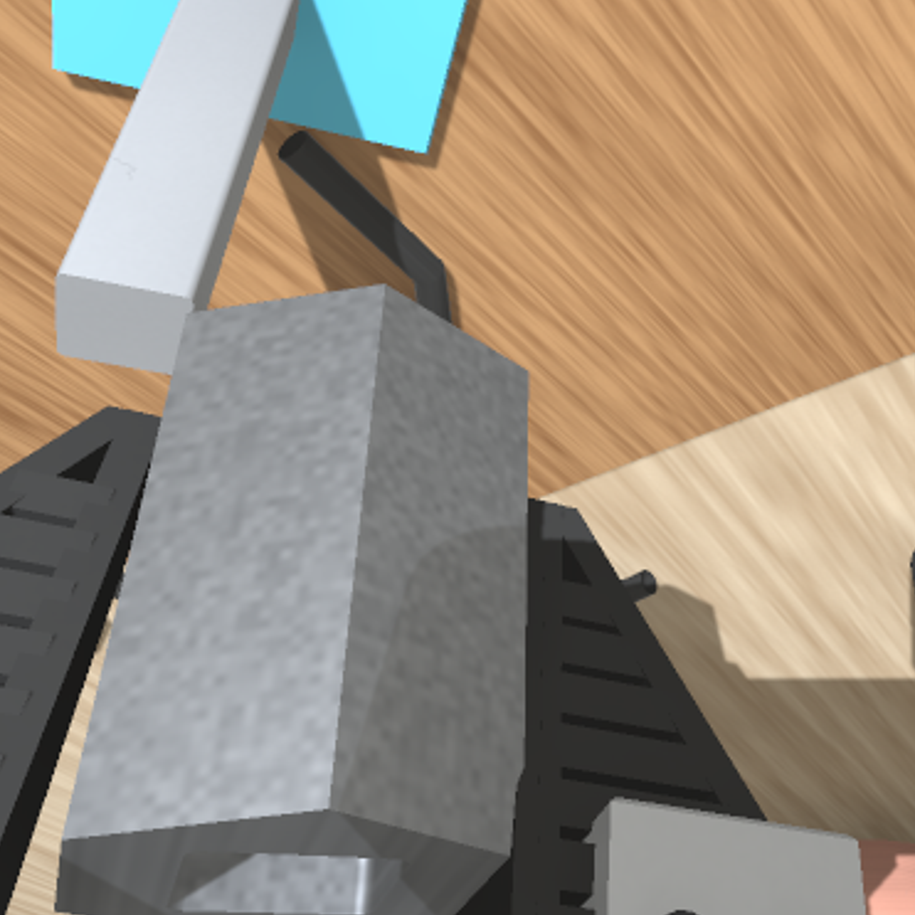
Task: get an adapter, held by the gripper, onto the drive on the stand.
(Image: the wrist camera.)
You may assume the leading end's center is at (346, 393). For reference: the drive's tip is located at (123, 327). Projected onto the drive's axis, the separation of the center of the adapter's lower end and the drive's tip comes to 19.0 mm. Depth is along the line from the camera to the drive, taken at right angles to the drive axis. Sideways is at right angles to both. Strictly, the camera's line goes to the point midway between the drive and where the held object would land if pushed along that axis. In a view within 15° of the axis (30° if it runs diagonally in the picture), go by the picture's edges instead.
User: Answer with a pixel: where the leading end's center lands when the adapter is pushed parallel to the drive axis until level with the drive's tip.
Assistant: (379, 230)
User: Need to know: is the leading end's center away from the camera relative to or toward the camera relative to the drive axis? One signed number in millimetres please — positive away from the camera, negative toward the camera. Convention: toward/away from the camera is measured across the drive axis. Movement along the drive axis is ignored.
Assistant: -22.9
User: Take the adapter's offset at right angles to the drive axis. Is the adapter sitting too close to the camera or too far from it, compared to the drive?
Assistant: Too close
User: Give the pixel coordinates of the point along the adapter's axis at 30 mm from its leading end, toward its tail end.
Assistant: (299, 772)
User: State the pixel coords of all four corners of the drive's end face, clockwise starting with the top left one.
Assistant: (55, 272), (194, 298), (186, 377), (56, 354)
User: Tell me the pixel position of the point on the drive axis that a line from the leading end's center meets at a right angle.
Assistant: (62, 489)
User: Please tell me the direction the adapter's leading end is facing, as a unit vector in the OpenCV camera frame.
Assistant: [-0.06, -0.75, 0.66]
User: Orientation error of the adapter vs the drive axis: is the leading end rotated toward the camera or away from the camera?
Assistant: Toward
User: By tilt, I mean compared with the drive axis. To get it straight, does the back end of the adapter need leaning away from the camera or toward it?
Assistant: Toward the camera
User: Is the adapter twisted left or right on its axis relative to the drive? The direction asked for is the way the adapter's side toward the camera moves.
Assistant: Right
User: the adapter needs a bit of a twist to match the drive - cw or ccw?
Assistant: ccw
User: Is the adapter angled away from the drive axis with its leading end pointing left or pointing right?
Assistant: Left
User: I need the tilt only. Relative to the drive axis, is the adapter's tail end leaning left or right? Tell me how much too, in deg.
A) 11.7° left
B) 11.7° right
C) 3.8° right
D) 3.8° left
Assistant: C
